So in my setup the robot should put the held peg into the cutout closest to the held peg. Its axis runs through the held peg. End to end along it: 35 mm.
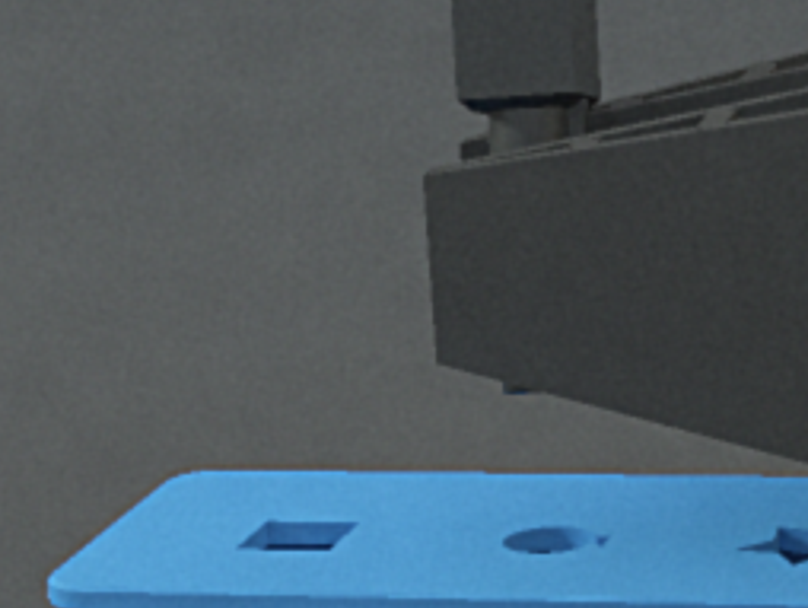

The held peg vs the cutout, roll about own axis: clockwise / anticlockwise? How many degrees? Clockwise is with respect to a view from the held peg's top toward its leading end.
anticlockwise, 3 deg

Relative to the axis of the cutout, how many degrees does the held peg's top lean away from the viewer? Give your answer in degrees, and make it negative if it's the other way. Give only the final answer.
15

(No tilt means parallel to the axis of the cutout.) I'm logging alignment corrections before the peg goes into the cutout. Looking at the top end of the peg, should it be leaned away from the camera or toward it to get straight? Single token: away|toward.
toward
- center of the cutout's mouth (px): (549, 539)
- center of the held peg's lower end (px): (545, 392)
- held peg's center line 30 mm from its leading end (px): (526, 42)
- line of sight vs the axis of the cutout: 74 deg
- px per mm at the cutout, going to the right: 11.6
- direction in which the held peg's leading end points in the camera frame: [0.05, 1.00, -0.01]
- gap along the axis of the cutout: 13 mm
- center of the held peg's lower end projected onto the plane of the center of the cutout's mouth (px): (555, 537)
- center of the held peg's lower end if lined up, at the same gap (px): (539, 394)
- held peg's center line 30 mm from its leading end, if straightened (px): (522, 46)
